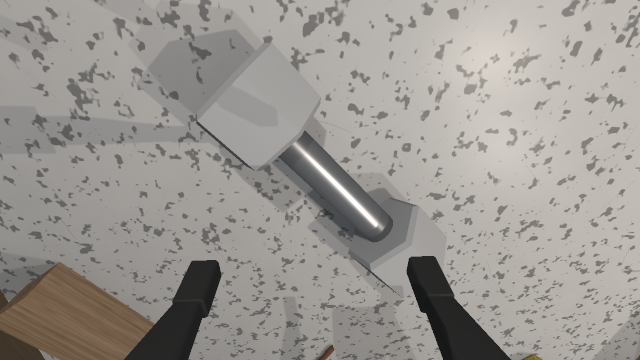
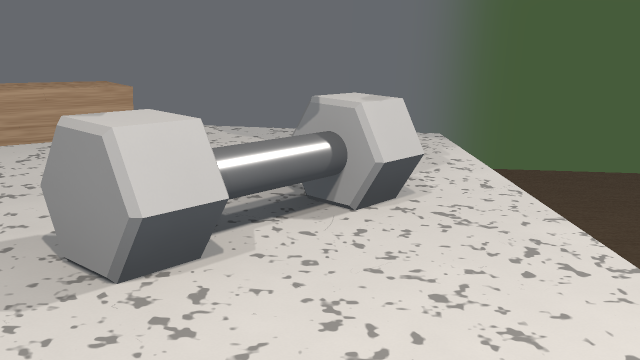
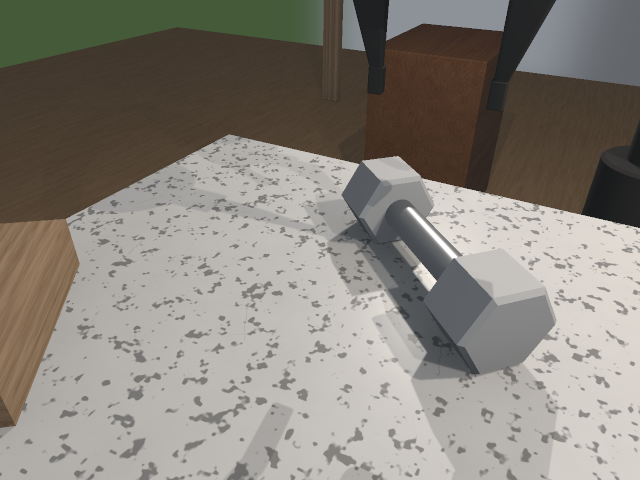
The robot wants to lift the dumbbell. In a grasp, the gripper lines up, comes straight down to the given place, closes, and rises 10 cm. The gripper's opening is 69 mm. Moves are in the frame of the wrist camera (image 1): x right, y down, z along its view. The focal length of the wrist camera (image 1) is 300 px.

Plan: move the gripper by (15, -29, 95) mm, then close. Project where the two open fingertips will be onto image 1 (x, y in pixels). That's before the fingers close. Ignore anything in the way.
(288, 184) and (388, 183)

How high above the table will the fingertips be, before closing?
28 mm

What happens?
It slips out of the fingers as they lift.
